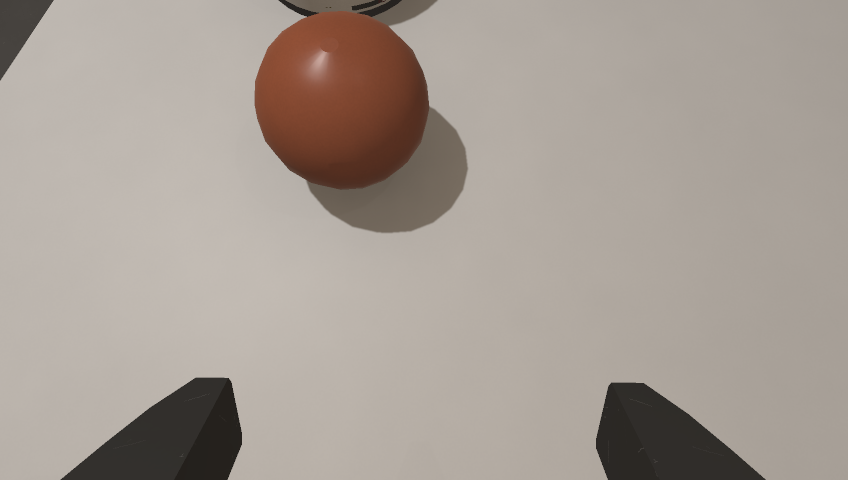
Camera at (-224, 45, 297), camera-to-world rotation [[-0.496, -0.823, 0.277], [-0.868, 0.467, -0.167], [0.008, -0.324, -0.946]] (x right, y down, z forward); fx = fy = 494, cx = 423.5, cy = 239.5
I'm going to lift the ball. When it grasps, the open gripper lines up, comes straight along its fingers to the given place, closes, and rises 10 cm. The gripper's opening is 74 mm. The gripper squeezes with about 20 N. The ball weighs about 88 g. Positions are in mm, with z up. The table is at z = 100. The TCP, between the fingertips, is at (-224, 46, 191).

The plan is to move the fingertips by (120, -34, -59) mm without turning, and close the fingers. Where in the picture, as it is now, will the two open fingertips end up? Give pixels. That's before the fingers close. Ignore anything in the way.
(250, 83) and (437, 85)

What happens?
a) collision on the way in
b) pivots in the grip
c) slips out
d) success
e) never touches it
d
